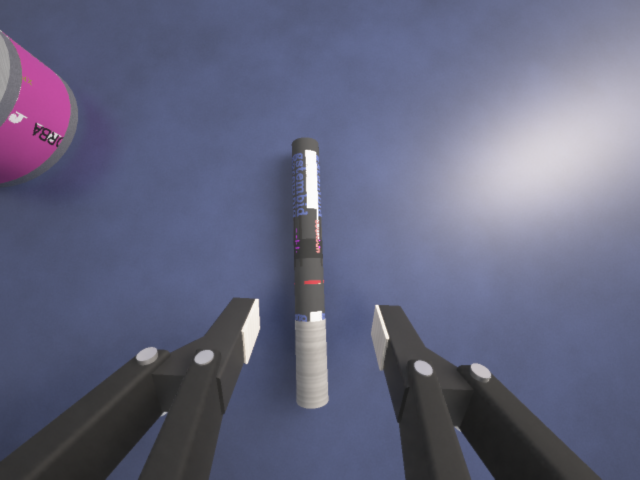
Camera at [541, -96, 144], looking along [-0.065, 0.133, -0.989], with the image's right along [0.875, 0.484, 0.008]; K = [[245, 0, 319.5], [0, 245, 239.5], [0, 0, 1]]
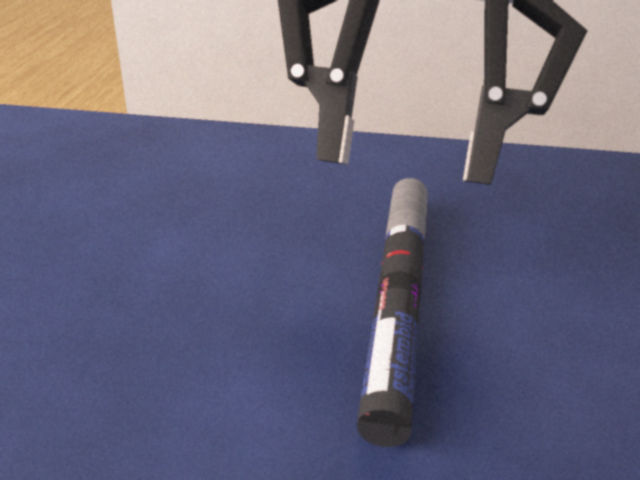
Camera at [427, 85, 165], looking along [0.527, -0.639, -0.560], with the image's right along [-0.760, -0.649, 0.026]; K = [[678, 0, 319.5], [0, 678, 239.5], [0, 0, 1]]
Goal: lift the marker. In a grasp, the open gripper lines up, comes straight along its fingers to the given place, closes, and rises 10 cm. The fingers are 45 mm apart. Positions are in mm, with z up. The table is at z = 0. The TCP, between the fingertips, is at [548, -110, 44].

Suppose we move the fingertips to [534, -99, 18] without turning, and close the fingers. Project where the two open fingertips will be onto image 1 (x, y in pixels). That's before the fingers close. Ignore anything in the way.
[258, 273] and [346, 277]

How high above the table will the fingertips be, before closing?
18 mm

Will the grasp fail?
Yes.

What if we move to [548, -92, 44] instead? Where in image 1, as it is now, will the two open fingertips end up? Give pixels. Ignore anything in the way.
[281, 274] and [392, 279]

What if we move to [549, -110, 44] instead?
[261, 314] and [375, 320]

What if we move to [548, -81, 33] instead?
[297, 253] and [396, 258]

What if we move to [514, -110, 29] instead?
[203, 272] and [301, 277]

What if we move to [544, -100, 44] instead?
[263, 287] and [374, 293]

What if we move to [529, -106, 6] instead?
[250, 279] and [331, 283]
